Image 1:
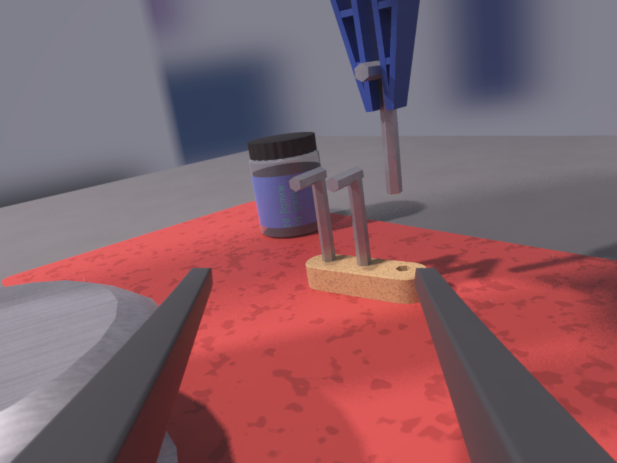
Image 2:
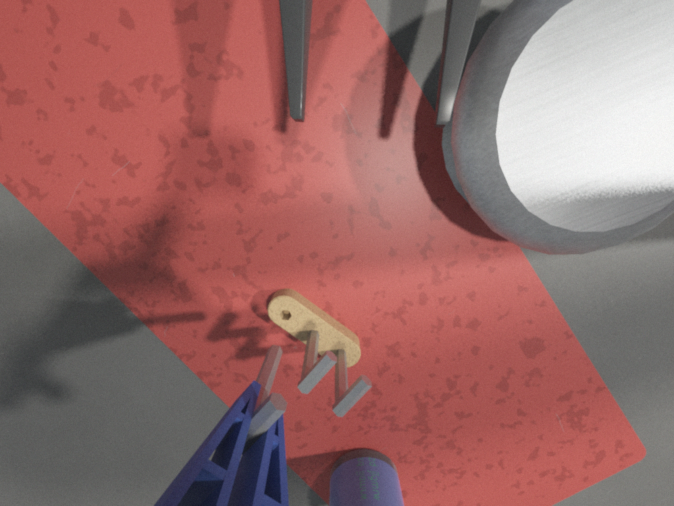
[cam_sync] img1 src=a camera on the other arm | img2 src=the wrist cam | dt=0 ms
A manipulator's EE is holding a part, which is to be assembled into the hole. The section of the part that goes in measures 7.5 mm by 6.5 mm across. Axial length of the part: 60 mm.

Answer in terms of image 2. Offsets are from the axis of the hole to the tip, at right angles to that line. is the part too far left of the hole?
no

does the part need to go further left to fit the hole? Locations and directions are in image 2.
yes
